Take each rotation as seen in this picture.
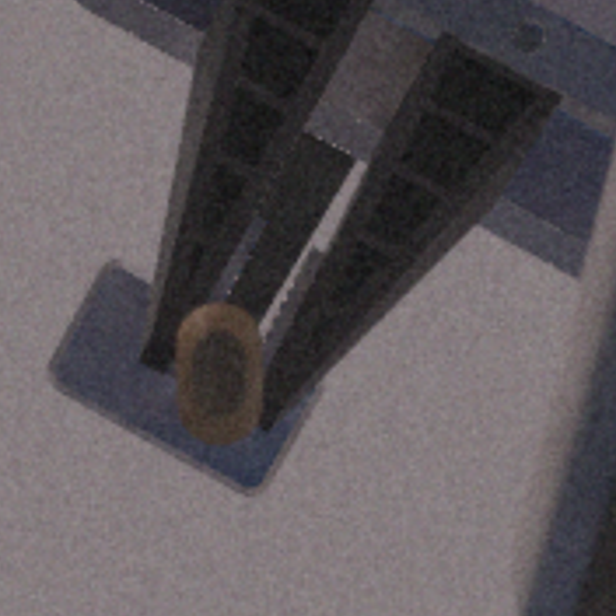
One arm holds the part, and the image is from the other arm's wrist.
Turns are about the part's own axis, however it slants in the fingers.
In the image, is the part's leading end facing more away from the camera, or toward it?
toward
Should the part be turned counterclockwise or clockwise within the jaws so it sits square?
clockwise
